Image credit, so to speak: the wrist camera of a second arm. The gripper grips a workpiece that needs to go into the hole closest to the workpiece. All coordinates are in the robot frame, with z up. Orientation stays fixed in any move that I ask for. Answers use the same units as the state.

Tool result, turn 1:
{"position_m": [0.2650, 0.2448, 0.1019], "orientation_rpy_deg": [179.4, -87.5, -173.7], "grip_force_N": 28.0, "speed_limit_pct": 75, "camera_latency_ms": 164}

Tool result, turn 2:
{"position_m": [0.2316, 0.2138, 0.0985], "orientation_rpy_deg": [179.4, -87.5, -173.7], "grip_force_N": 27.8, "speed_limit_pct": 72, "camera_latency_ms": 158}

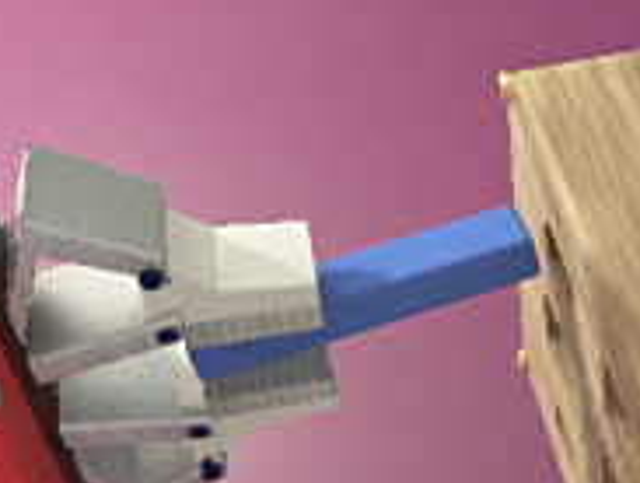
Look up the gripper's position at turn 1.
[0.2650, 0.2448, 0.1019]
